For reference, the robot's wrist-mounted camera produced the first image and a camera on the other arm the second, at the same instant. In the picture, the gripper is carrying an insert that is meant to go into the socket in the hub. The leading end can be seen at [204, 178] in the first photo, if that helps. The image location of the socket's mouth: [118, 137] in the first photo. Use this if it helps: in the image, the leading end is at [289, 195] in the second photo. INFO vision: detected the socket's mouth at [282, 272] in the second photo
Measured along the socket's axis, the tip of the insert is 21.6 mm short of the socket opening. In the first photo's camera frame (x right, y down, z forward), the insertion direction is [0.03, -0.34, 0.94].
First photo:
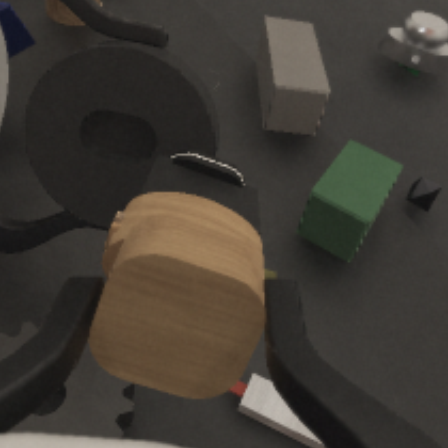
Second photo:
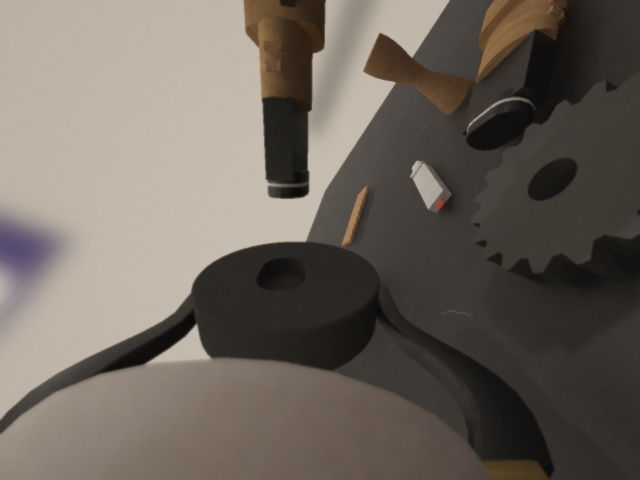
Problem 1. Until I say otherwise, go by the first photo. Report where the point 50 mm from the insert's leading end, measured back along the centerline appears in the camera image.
[188, 267]
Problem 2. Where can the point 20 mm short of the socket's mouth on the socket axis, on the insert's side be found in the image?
[100, 155]
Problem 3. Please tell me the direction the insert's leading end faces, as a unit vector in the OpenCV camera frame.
[-0.01, -0.36, 0.93]
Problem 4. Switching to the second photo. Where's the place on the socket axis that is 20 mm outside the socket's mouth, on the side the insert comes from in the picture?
[279, 216]
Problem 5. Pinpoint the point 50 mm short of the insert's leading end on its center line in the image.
[287, 58]
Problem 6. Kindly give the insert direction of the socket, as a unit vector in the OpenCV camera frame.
[0.00, 0.93, 0.36]
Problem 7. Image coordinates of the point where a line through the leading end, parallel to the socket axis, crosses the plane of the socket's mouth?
[291, 241]
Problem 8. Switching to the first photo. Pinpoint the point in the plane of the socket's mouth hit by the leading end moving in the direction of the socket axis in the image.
[211, 156]
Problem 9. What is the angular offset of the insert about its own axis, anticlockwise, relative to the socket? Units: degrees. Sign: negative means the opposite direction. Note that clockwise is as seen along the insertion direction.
-10
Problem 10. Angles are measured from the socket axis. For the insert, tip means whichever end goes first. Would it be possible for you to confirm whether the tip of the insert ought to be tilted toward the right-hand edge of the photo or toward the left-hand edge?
It ought to be tilted toward the right-hand edge.
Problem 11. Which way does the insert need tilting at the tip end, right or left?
Right
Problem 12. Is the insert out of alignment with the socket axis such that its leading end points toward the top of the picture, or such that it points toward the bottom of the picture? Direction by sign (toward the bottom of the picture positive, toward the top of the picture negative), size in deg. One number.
-2
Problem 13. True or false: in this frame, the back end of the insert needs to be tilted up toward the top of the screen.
True
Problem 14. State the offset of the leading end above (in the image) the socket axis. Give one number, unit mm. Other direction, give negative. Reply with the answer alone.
-6
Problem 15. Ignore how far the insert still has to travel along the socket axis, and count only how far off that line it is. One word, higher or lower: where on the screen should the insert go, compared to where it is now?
higher
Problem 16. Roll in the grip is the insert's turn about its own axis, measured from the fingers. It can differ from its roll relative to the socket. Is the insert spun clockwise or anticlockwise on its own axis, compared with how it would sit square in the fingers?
Clockwise
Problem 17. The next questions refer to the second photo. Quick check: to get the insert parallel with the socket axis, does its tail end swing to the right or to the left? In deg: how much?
Left, 1°
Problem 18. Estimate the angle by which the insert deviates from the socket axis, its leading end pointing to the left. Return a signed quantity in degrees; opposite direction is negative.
1
